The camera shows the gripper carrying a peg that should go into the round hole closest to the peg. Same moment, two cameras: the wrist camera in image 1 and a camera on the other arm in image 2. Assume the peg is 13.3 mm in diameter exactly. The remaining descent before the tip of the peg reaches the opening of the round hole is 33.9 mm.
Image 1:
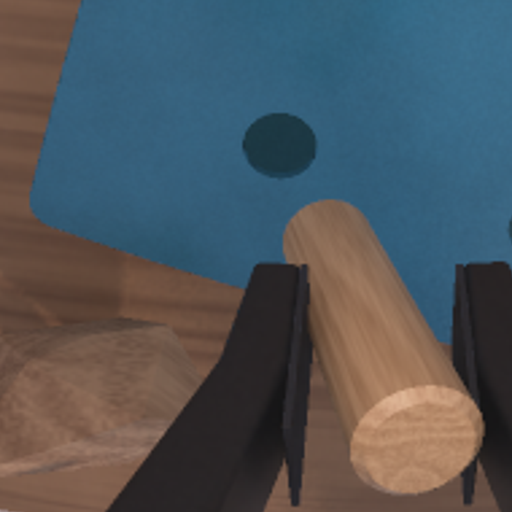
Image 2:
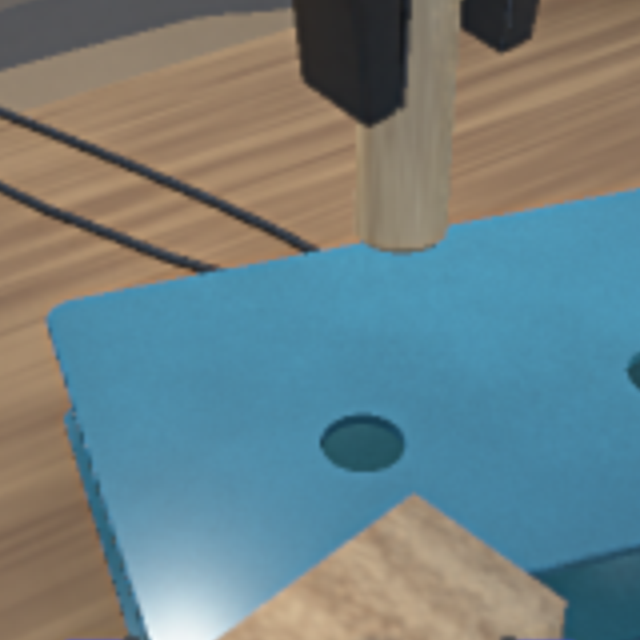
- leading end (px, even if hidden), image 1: (326, 238)
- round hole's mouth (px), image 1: (279, 146)
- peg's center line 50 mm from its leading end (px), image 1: (412, 430)
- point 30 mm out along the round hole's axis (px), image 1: (275, 236)
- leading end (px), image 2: (400, 238)
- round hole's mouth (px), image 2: (363, 442)
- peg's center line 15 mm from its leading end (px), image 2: (404, 134)
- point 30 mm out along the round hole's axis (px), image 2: (368, 288)
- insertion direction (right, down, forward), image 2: [0.00, 0.67, 0.74]
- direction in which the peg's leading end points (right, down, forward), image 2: [-0.01, 0.82, 0.57]
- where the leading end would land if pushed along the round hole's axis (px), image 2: (390, 415)
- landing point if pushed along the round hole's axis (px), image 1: (322, 135)

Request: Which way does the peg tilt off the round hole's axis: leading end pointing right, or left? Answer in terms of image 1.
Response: left

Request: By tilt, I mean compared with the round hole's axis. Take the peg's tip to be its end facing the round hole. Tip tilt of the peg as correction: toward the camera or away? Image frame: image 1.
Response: As correction, the tip should be tilted 10° toward the camera.

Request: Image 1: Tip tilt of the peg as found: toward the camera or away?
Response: As found, the tip is tilted 10° away from the camera.

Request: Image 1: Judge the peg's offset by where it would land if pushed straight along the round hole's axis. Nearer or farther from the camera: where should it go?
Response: farther

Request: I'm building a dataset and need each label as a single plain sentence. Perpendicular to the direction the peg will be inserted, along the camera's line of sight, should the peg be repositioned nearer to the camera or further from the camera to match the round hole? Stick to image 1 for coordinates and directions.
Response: It should be repositioned further from the camera.
